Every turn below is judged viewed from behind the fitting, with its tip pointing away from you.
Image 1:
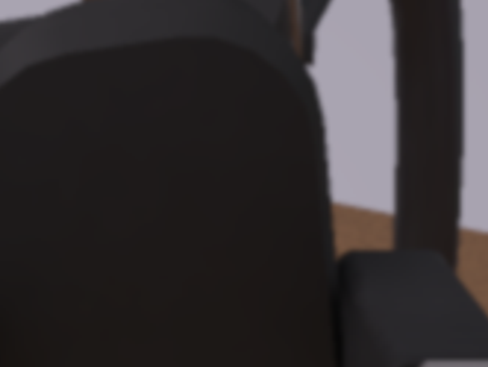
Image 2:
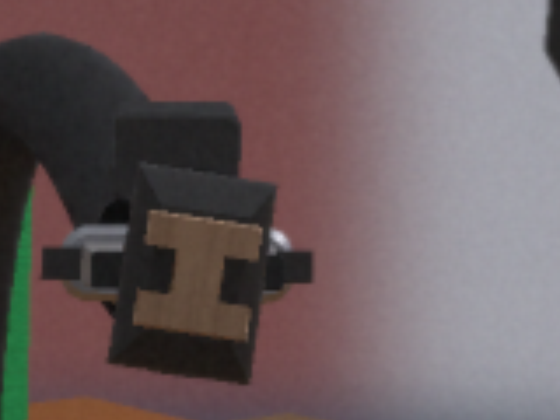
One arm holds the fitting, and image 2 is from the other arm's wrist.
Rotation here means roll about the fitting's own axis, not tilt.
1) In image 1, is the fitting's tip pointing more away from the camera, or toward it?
Away
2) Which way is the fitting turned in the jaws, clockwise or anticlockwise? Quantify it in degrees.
8° anticlockwise
